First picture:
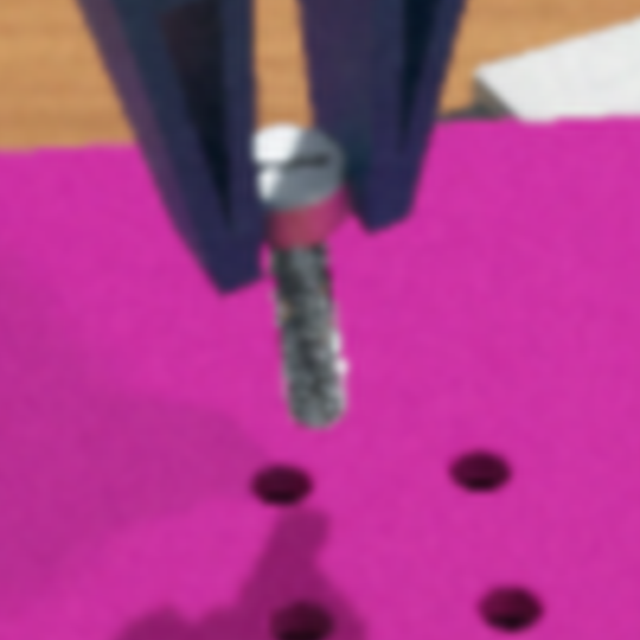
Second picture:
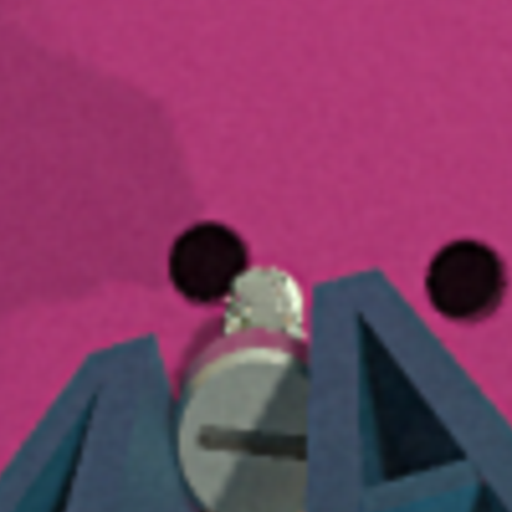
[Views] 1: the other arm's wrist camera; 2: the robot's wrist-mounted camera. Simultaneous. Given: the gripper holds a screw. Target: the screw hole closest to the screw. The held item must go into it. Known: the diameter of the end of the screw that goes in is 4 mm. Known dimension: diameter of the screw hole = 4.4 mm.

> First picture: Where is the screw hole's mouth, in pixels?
(281, 484)
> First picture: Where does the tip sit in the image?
(316, 410)
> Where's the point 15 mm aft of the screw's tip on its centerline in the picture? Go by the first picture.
(297, 247)
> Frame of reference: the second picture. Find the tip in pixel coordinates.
(263, 305)
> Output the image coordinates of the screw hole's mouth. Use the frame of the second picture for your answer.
(208, 266)
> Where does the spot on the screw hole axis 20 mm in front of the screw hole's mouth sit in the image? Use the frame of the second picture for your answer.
(235, 332)
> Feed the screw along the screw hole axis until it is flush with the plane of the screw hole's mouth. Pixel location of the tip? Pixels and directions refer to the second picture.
(252, 284)
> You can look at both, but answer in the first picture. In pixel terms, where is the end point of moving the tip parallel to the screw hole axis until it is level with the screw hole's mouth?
(317, 488)
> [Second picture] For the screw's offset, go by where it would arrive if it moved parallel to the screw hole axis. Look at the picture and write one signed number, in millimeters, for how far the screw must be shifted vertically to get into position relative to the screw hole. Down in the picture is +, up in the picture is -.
-0.9 mm
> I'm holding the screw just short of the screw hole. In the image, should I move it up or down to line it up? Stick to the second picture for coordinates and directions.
up
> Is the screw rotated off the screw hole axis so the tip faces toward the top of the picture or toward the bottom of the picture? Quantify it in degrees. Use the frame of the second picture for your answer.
5.5 degrees up
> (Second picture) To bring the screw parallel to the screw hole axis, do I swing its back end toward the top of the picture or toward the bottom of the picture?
up
